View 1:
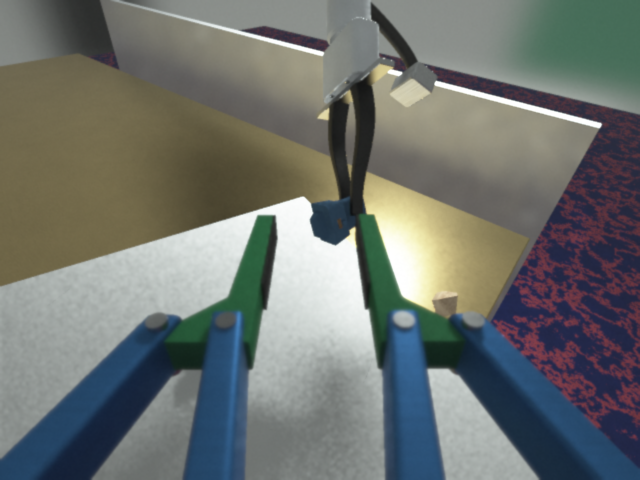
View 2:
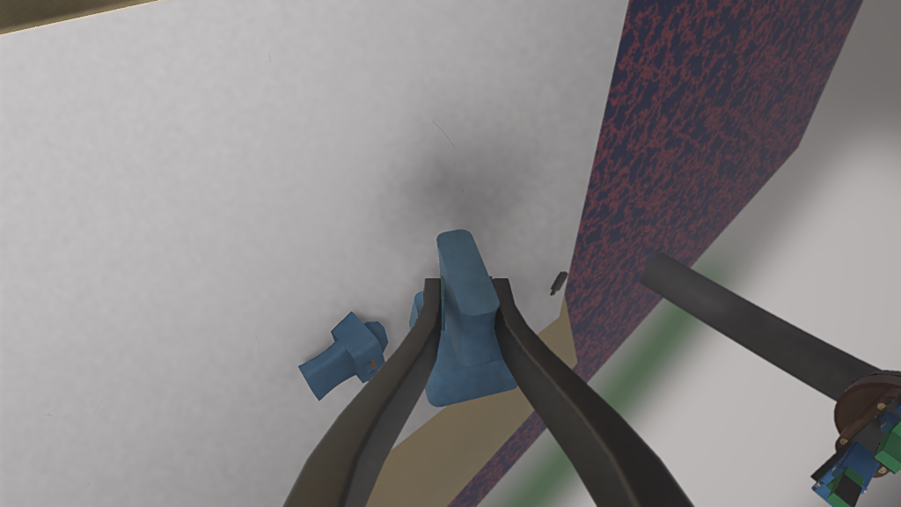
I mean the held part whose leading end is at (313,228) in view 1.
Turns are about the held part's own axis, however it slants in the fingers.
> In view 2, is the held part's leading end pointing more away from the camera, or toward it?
away
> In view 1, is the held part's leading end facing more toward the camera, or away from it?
toward
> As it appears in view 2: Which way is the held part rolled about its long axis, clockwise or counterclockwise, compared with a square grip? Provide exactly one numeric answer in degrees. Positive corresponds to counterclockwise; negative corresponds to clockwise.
14
